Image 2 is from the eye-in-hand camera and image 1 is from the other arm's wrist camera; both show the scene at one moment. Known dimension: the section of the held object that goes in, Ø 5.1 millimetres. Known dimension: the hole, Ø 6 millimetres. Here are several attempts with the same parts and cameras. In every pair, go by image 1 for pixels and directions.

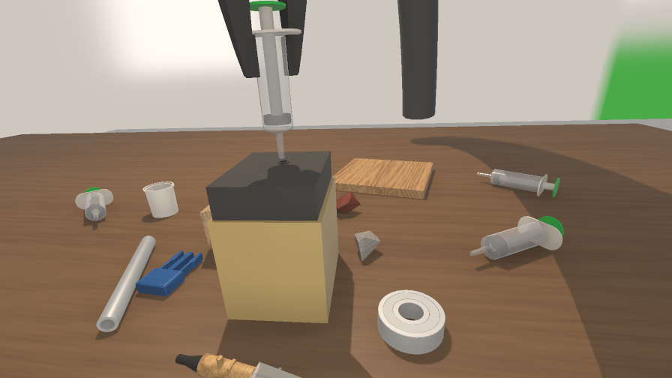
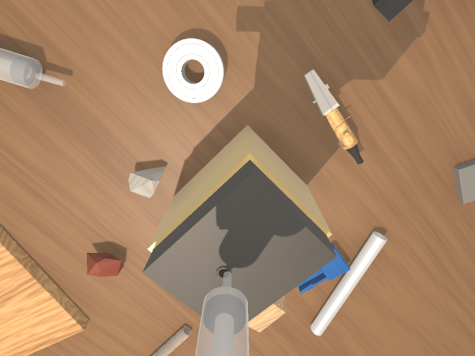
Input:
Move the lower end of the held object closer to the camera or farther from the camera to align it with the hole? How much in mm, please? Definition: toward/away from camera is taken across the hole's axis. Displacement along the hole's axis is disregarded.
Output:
Farther, 3 mm
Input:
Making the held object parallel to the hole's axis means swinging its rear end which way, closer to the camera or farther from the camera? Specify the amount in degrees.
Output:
0 degrees

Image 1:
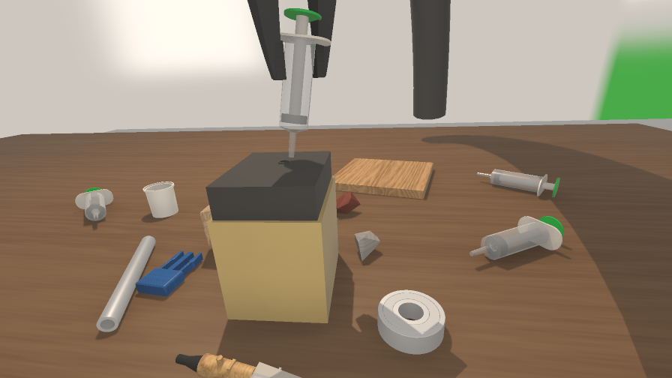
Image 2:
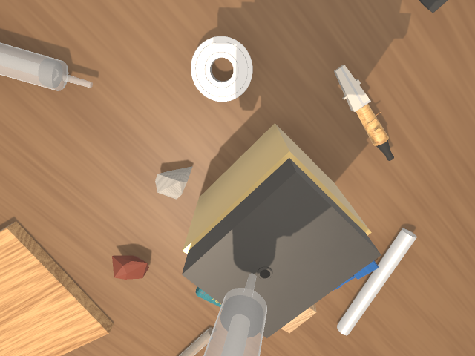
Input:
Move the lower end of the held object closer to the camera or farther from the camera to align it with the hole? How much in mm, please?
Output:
Closer, 3 mm
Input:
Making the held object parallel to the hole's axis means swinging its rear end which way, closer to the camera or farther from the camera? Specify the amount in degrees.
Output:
Closer, 5 degrees
